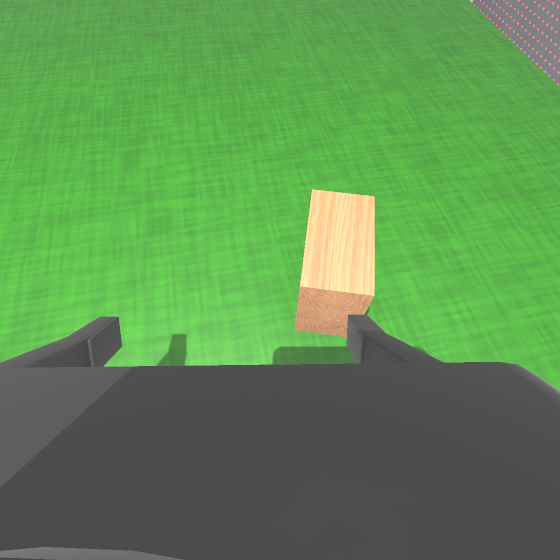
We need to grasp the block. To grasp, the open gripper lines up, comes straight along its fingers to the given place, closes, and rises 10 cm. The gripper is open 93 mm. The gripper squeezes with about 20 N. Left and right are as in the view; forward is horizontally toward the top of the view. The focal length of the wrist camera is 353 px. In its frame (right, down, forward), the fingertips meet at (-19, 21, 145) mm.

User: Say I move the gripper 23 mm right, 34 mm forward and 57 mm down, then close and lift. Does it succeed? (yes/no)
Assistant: no

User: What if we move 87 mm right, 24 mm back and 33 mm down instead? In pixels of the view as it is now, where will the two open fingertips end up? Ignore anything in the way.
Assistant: (326, 409) and (525, 405)

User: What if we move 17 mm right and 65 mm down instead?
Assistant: (193, 375) and (355, 373)
